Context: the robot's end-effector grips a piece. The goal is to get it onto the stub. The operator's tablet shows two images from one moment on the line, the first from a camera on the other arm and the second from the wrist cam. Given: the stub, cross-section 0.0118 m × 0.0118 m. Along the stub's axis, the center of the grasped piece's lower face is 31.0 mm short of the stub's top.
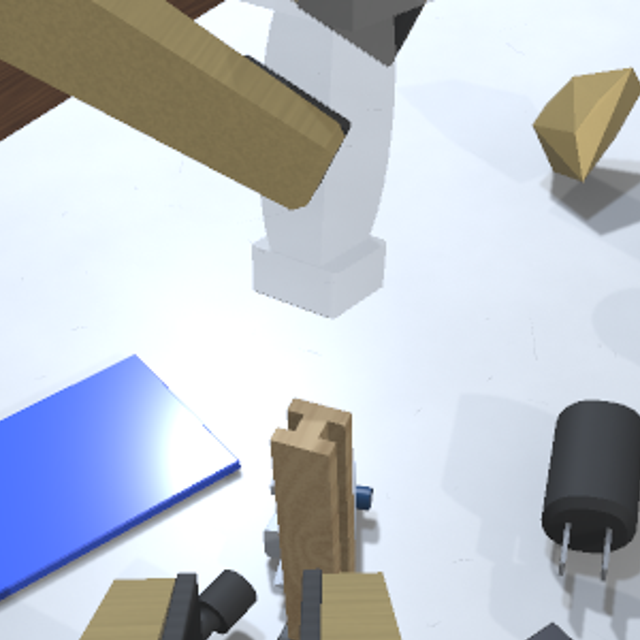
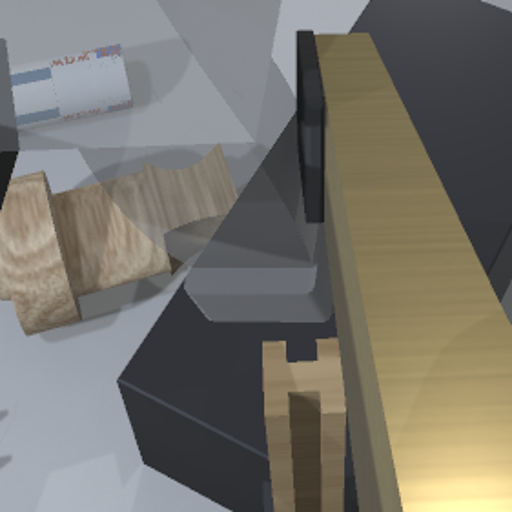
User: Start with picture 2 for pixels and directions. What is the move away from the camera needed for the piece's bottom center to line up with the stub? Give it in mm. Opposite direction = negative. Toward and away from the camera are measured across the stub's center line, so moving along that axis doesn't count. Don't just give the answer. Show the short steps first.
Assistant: Picture 2: bottom at (277, 262), stub at (303, 376)
Picture 1: bottom at (318, 288), stub at (311, 426)
Let g be the gap along the axis, d the offset away from picture 2's camera, and s the offset to the right in picture 2
s ≈ -2.8 mm
In picture 2 it looks 14.3 mm out along the axis: 0.42 g + 0.91 d + 0.02 s = 14.3
In picture 1 it looks 23.0 mm out along the axis: 0.7 g - 0.29 d - 0.65 s = 23.0
Solving: g = 30.9 mm, d = 1.5 mm
Final answer: -1.5
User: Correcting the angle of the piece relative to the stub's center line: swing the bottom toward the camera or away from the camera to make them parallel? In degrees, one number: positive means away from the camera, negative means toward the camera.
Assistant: -1
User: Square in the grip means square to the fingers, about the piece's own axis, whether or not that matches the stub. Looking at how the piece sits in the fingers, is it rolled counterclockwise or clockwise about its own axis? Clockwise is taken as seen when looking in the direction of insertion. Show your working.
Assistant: Across its bottom, its midline runs from (216, 262) to (339, 262)
Square in the fingers, that would run from (215, 274) to (339, 250)
So it's rolled about 11° clockwise
Final answer: Clockwise
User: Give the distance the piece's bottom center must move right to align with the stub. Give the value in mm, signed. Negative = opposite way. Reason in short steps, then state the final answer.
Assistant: Bottom at (277, 262), stub at (303, 376)
Gap along the axis ≈ 31.0 mm
Pushed straight on, it lands at (283, 367)
Its miss has a component of 18.7 px left
Scale that way ≈ 6.75 px/mm
Offset = 18.7 / 6.75 = 2.8 mm
Final answer: 2.8
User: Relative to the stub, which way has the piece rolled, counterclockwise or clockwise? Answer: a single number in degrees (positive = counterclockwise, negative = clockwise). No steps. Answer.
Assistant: -12
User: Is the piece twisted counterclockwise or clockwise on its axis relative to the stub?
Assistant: Clockwise
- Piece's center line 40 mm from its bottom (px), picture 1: (332, 42)
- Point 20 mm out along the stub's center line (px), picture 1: (306, 345)
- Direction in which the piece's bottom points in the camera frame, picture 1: [-0.09, 0.76, 0.64]
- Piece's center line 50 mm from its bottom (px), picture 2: (123, 24)
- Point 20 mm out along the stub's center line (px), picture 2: (300, 312)
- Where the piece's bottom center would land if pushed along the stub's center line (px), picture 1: (324, 418)
